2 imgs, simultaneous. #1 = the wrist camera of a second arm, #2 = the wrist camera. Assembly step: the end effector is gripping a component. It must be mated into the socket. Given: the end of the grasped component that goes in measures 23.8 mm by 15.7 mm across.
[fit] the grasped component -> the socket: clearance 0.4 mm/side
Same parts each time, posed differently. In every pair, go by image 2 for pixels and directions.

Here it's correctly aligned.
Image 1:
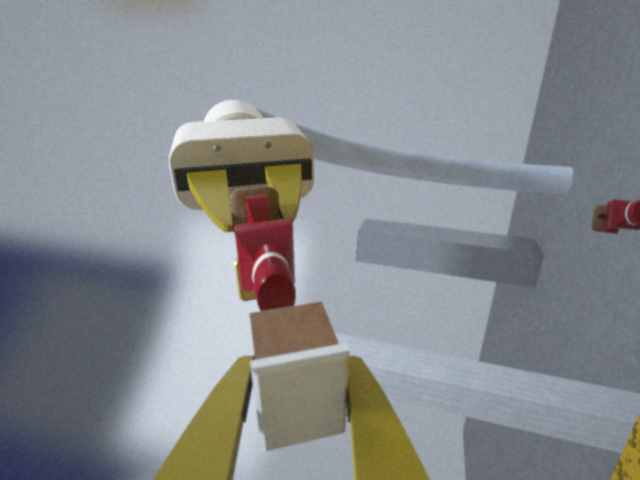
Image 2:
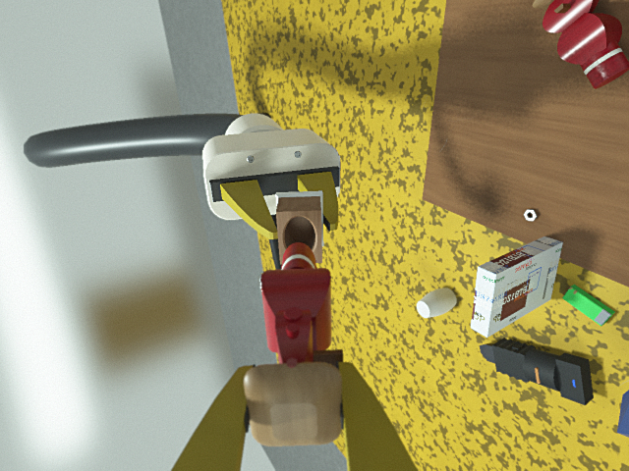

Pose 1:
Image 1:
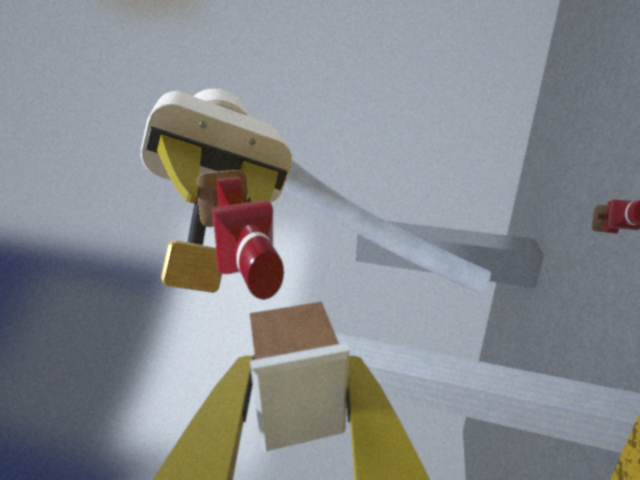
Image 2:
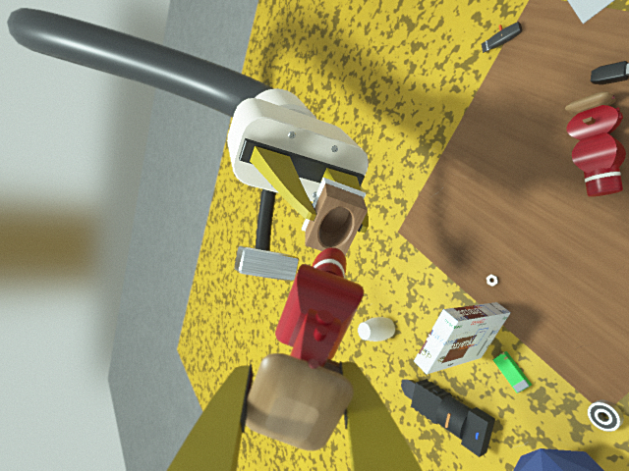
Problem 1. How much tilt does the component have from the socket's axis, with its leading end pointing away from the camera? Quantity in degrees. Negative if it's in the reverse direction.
3
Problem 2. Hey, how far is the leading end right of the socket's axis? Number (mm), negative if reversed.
-5.9
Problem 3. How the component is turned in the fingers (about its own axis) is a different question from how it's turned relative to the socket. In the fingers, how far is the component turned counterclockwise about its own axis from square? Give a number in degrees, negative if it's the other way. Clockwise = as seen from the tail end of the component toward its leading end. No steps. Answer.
-20
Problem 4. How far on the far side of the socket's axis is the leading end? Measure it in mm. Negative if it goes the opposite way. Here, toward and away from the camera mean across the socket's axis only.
4.5
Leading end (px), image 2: (328, 268)
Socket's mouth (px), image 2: (335, 228)
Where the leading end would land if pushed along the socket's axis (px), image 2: (325, 237)
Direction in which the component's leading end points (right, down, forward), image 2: [0.15, -0.42, 0.89]

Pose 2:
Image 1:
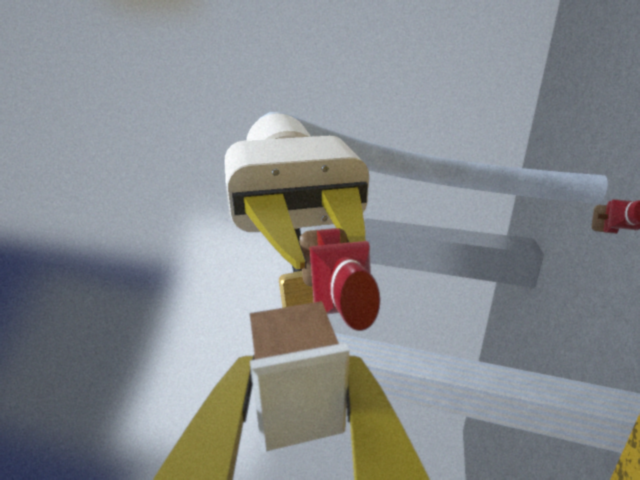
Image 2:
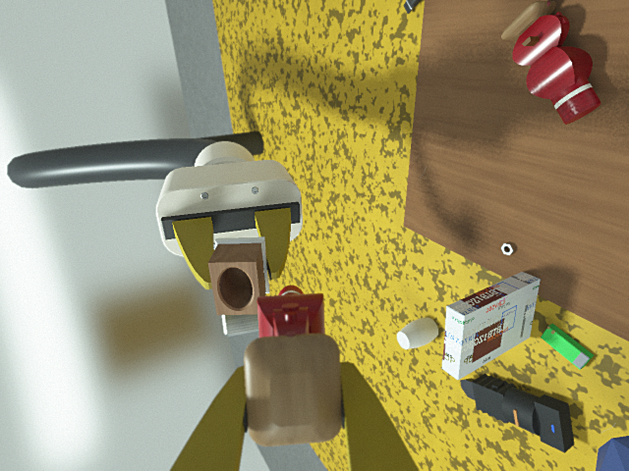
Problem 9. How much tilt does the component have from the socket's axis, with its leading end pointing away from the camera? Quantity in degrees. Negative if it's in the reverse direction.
20
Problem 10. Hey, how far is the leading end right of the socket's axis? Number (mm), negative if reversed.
28.6
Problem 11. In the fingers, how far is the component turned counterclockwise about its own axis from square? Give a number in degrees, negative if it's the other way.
0
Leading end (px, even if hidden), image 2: (291, 308)
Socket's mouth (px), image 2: (235, 289)
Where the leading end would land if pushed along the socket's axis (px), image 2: (292, 298)
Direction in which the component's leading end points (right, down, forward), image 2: [-0.07, -0.10, 0.99]

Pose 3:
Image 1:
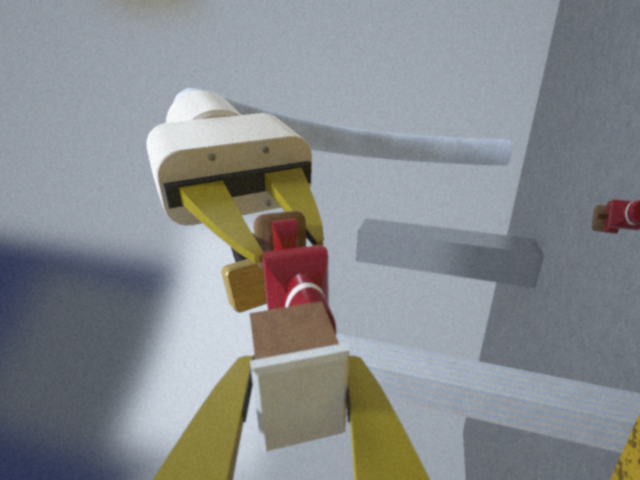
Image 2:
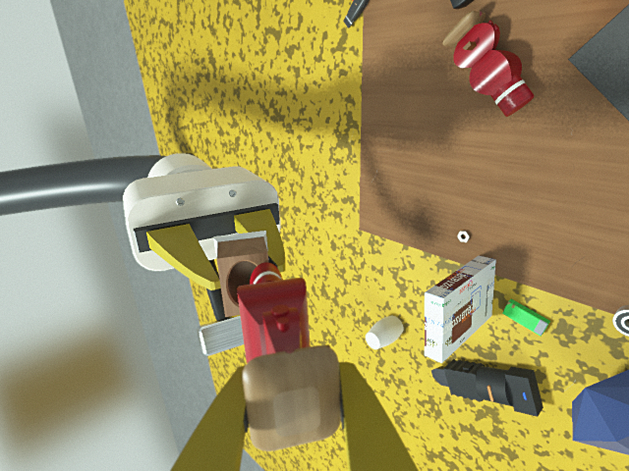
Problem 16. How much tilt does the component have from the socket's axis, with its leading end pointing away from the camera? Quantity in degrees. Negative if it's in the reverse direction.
4
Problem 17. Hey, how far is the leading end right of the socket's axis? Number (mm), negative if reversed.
9.4
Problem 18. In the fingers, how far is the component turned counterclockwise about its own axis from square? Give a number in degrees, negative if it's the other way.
1
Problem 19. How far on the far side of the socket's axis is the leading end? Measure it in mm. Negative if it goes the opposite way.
1.1
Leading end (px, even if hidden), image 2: (266, 284)
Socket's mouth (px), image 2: (246, 285)
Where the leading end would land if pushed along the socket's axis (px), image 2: (266, 283)
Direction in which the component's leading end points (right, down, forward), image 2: [-0.22, -0.30, 0.93]
